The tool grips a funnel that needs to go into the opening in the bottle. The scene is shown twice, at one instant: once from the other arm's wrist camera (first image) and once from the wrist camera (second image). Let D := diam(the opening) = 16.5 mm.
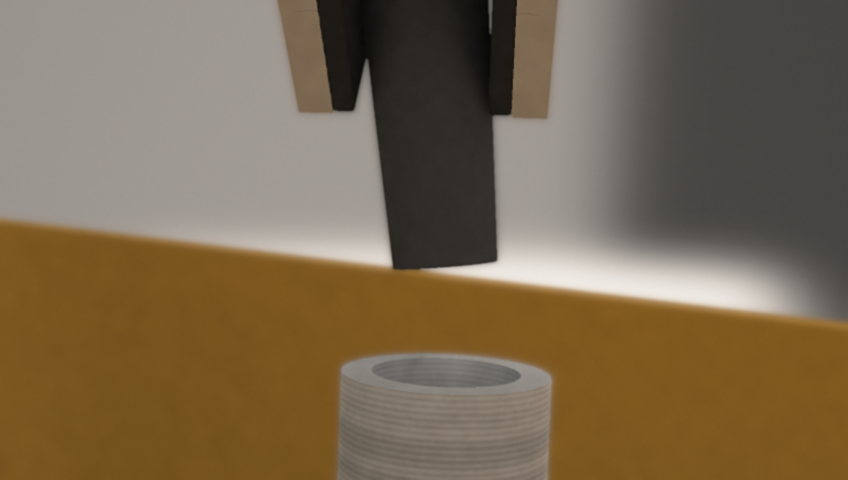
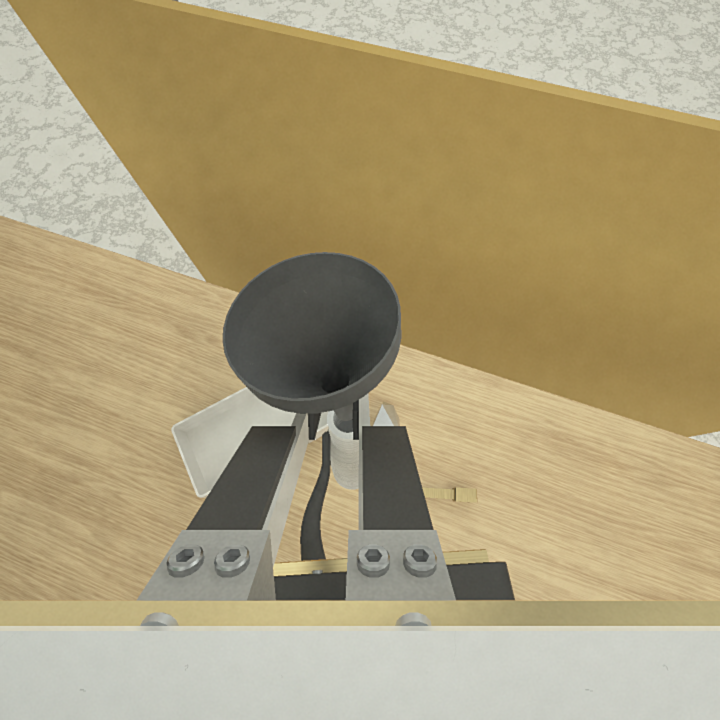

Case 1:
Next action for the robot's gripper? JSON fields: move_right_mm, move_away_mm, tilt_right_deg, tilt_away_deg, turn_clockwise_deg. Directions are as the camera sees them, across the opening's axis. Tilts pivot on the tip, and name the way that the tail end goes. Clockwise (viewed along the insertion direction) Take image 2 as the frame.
{"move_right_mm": 0.5, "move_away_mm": 0.0, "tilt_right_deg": 6, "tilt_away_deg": -1, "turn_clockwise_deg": 0}
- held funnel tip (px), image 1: (445, 265)
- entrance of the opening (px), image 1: (445, 371)
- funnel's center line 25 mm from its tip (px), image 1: (427, 36)
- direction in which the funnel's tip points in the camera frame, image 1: [0.08, 1.00, 0.02]
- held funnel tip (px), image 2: (346, 410)
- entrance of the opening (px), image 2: (348, 418)
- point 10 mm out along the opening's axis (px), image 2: (347, 411)
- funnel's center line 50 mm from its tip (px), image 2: (328, 362)
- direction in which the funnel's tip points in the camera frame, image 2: [0.11, 0.49, 0.86]
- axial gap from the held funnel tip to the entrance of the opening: 12 mm
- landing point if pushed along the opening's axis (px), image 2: (347, 418)
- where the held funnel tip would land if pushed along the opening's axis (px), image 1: (441, 371)
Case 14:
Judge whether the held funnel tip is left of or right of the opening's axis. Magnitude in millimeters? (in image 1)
left, 1 mm
